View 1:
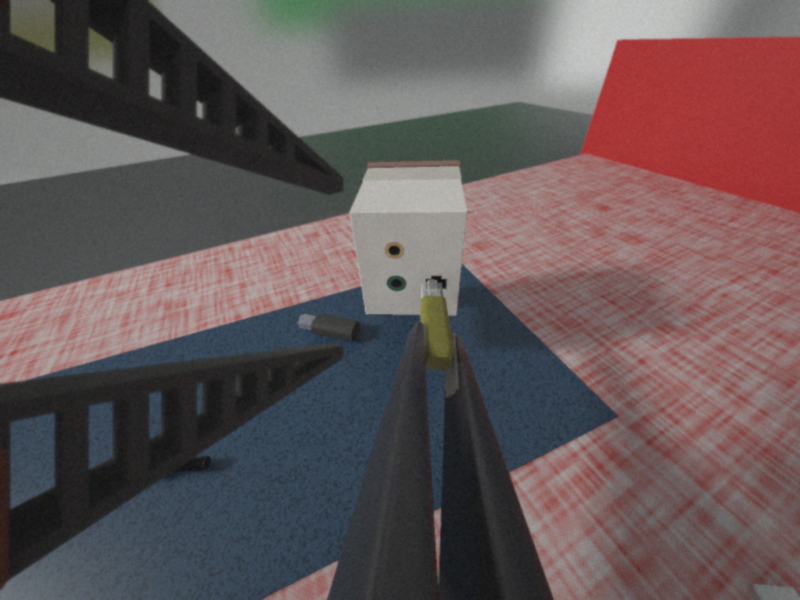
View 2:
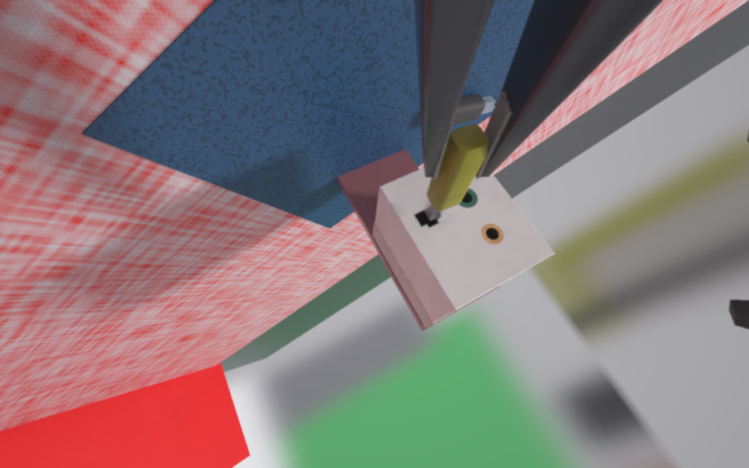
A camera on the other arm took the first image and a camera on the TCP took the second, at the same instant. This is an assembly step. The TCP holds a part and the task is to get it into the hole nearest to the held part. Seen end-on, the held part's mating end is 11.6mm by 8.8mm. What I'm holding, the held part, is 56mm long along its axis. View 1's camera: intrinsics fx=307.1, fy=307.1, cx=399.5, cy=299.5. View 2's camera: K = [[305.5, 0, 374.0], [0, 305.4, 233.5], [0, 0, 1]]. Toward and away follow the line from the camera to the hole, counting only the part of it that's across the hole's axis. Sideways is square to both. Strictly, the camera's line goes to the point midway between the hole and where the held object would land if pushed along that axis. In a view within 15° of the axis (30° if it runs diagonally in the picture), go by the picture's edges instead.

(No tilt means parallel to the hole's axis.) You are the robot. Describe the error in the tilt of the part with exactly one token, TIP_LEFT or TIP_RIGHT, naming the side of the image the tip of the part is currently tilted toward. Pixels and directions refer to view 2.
TIP_RIGHT

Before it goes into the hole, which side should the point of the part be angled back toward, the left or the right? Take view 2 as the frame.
It should be angled back toward the left.

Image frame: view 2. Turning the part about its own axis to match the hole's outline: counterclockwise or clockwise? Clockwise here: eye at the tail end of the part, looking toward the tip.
Counterclockwise

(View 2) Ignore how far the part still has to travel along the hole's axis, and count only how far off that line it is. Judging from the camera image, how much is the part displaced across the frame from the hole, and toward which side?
3.2 mm toward the right

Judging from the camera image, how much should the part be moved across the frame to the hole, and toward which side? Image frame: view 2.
3.2 mm toward the left

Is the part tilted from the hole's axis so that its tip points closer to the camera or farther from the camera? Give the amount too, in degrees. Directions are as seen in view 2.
Farther, 3 deg
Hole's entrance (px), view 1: (436, 283)
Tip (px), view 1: (431, 286)
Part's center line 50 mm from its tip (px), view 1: (437, 352)
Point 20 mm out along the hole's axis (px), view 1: (436, 305)
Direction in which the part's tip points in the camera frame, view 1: [0.01, -0.65, 0.76]
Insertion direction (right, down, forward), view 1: [0.07, -0.66, 0.75]
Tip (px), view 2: (437, 211)
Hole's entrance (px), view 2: (427, 215)
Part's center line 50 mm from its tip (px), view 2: (464, 149)
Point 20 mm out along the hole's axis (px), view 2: (437, 196)
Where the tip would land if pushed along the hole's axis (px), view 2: (434, 215)
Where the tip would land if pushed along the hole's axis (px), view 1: (431, 281)

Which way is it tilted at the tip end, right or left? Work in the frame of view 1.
left
